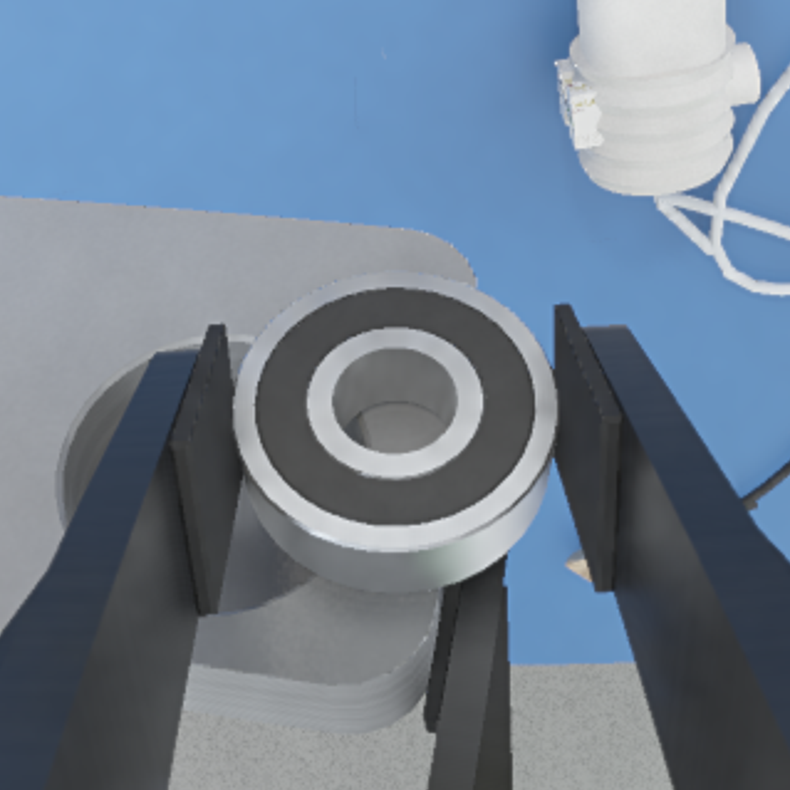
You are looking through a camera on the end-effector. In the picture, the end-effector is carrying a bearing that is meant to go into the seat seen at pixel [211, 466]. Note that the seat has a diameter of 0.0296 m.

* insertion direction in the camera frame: [0.02, 0.55, 0.84]
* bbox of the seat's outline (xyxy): [62, 338, 366, 611]
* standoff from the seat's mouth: 1 mm
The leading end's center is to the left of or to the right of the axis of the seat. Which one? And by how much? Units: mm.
17 mm right
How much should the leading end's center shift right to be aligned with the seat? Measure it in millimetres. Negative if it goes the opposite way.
-17
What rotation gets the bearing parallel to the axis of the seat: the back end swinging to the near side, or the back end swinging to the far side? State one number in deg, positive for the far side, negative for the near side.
0.0
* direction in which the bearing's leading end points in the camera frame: [0.02, 0.55, 0.84]
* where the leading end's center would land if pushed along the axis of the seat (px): [396, 455]
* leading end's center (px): [396, 450]
